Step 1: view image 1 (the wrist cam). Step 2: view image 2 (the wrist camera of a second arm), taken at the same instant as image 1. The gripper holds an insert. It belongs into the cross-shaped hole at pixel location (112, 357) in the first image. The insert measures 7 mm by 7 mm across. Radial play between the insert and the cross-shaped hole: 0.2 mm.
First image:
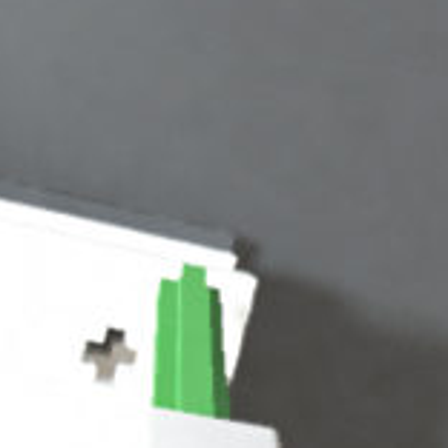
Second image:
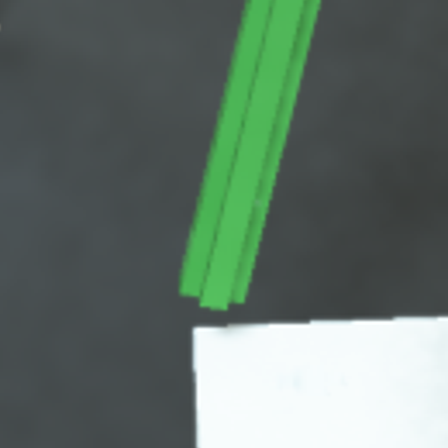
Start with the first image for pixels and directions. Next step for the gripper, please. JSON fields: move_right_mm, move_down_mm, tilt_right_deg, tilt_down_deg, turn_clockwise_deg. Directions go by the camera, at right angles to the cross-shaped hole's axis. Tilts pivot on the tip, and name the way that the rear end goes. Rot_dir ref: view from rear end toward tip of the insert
{"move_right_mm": -8.0, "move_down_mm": 8.8, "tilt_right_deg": 6, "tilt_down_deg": -13, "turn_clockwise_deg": 3}
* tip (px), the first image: [188, 293]
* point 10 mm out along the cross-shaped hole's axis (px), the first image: [117, 375]
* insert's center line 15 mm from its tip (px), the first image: [188, 349]
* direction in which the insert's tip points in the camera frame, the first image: [0.00, -0.43, 0.90]
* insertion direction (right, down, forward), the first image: [-0.11, -0.22, 0.97]
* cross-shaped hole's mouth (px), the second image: [310, 380]
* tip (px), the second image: [211, 292]
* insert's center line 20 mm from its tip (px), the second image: [251, 128]
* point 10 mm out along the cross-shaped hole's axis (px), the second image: [309, 296]
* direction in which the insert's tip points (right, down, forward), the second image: [-0.23, 0.91, 0.35]
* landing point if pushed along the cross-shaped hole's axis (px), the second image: [212, 360]
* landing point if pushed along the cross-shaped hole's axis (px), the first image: [180, 281]
